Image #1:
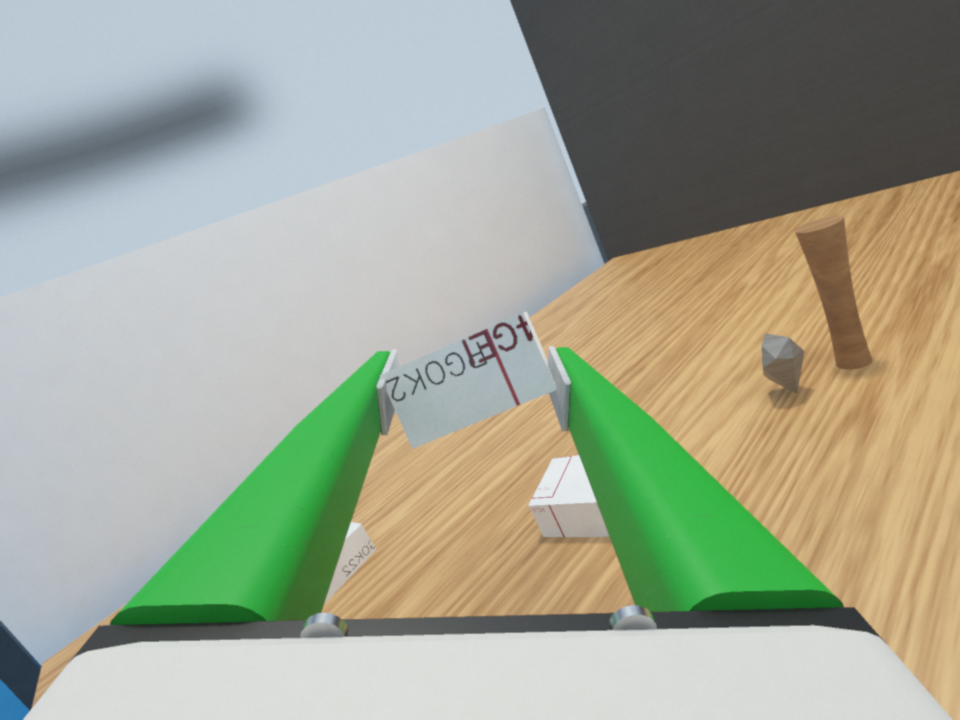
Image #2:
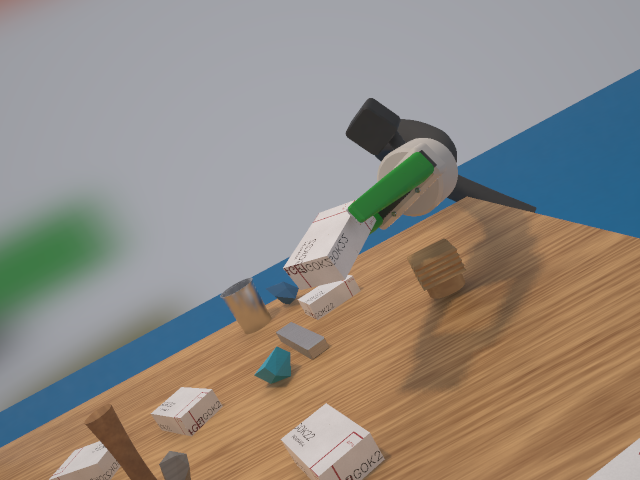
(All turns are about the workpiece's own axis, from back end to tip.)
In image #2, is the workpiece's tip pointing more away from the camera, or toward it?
Toward

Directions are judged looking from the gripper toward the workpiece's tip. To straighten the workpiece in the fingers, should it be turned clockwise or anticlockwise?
Clockwise

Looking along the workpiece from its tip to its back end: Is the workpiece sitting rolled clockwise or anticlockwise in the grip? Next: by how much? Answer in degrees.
Clockwise, 23°

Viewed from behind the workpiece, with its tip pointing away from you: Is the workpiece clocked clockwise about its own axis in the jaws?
No
